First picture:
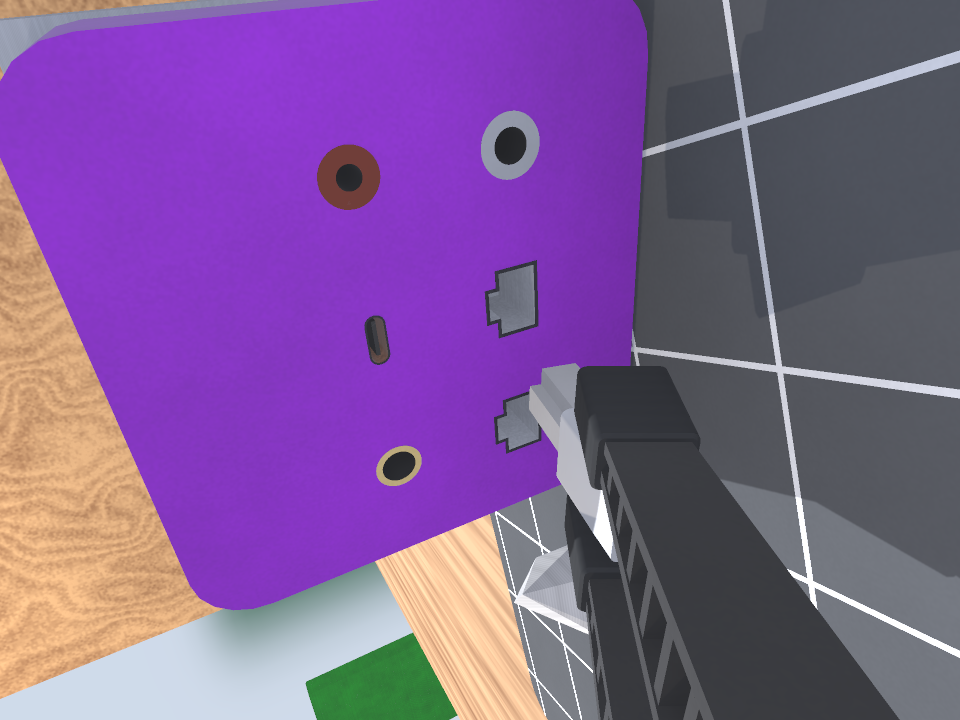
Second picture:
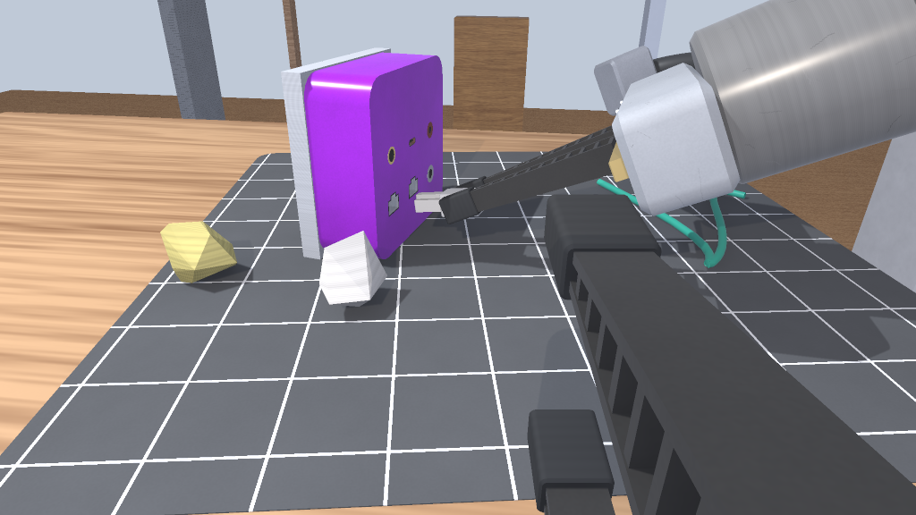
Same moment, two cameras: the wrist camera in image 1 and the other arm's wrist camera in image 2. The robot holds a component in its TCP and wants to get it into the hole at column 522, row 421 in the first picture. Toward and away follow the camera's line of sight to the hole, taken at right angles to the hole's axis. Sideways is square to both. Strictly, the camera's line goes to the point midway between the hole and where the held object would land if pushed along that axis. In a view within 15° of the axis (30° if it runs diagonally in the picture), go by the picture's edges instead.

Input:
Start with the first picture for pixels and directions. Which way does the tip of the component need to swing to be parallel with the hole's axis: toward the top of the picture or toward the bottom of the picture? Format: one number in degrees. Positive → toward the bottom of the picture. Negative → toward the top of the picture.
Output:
7

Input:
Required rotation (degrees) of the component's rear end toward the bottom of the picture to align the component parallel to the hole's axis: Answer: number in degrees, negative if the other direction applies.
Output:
-7

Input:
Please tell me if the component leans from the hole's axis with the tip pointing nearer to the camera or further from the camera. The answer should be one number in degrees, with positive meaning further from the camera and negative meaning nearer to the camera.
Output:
6

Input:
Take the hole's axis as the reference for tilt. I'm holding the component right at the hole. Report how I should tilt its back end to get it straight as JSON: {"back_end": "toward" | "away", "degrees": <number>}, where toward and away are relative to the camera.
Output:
{"back_end": "away", "degrees": 6}

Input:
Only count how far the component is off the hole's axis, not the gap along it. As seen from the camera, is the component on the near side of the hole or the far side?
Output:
near

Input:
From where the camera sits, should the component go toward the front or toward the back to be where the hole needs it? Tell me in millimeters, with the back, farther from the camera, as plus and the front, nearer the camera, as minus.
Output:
+9 mm
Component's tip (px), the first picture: (556, 392)
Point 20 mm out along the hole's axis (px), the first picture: (577, 477)
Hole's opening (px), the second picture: (393, 204)
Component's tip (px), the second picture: (418, 203)
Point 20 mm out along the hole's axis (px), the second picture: (428, 209)
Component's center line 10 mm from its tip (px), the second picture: (435, 202)
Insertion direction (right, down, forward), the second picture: [-0.95, -0.15, 0.27]
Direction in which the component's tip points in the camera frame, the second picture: [-0.95, 0.00, 0.33]
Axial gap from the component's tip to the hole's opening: 10 mm
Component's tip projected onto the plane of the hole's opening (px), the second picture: (402, 201)
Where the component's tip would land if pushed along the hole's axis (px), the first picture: (530, 368)
